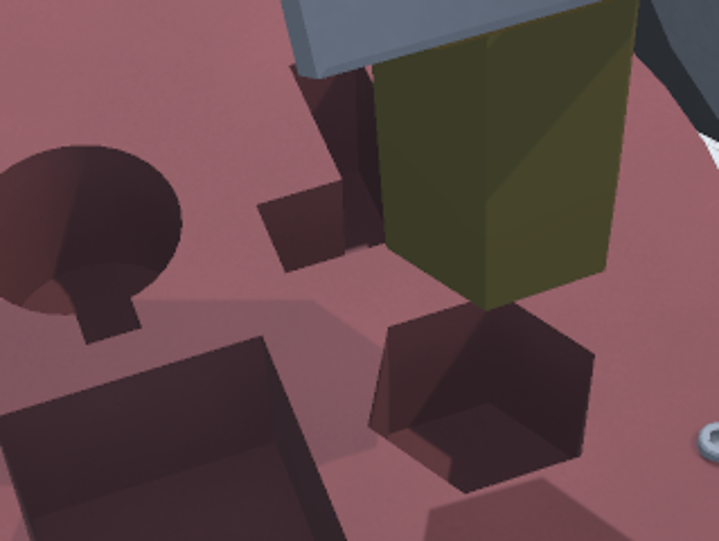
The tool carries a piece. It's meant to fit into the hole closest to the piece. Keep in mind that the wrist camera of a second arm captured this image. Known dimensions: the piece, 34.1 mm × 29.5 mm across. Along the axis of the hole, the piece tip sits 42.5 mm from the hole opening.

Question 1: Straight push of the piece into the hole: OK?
No. Tilt the piece's top 2 degrees right, pivoting on its lower end. Then push it straight in.
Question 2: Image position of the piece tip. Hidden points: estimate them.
(503, 212)
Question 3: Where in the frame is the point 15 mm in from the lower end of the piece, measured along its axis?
(505, 137)
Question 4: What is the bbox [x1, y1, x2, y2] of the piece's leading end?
[394, 126, 611, 304]
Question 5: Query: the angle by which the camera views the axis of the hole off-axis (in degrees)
34
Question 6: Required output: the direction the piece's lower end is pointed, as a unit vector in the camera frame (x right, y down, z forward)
[0.06, 0.44, 0.89]
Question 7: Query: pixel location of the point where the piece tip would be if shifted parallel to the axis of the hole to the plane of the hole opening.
(487, 389)
